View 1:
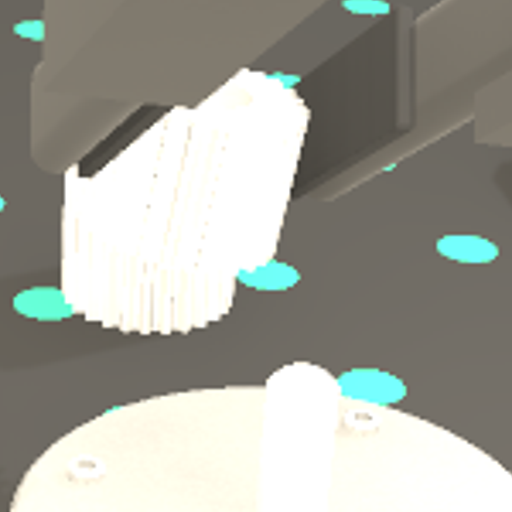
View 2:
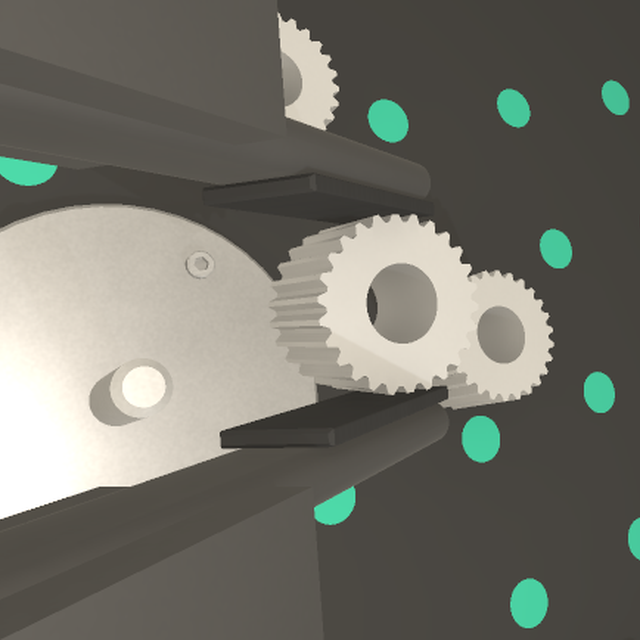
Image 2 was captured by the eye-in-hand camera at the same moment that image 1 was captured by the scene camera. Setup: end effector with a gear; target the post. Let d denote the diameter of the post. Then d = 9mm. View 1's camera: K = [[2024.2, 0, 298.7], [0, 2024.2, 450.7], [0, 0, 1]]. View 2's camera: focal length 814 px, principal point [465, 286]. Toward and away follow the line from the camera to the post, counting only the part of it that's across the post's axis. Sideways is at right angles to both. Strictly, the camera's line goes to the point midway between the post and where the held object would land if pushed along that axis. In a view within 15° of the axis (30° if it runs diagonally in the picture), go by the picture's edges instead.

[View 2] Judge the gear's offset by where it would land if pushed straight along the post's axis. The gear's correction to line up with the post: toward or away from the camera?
Toward
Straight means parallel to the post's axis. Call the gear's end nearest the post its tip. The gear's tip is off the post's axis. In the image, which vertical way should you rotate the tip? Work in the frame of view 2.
Down
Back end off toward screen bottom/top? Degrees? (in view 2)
Toward screen bottom, 8°
